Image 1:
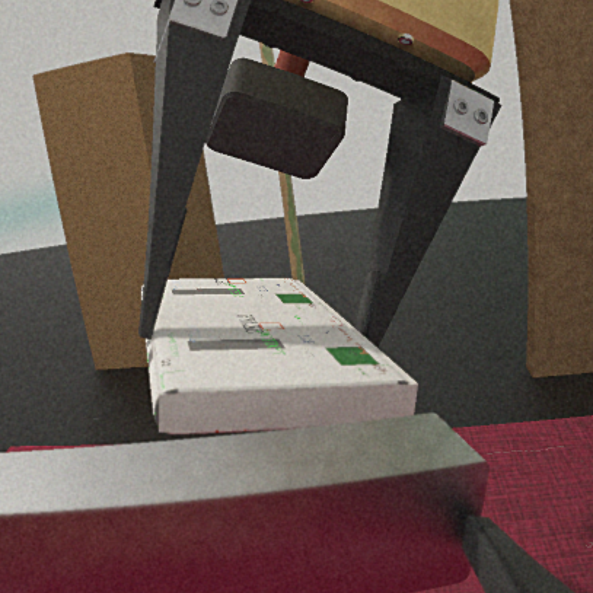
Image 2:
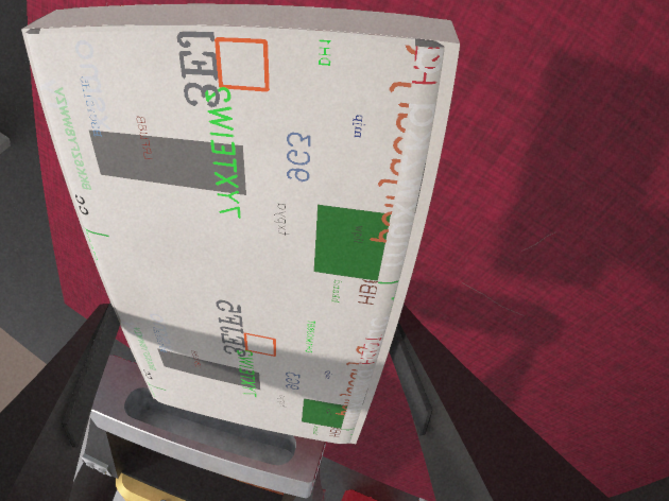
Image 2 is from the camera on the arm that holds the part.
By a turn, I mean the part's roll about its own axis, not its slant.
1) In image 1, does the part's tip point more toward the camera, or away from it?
toward
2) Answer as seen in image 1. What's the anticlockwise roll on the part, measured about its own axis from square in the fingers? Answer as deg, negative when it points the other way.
17
